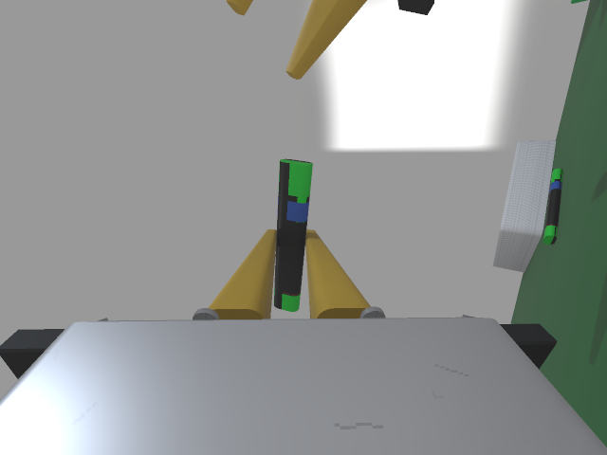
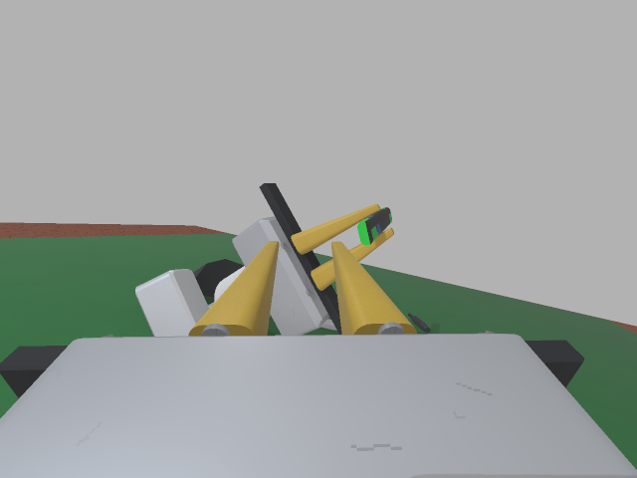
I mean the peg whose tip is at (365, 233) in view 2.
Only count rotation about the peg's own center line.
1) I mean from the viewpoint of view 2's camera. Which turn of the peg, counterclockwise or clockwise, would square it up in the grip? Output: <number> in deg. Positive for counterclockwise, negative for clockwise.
18
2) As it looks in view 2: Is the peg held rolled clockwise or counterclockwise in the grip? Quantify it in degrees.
clockwise, 18°
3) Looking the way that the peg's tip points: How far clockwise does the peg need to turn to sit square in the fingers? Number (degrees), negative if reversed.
18
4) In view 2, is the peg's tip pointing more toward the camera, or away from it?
toward
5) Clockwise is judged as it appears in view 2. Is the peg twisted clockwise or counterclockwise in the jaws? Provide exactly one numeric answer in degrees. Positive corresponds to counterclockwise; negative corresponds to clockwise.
-18
